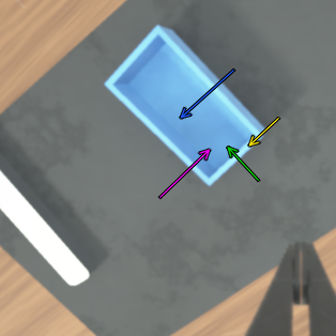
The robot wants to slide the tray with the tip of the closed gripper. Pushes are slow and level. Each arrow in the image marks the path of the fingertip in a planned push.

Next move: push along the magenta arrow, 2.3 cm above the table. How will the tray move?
It slides, and turns counterclockwise by about 20° (seen from above).
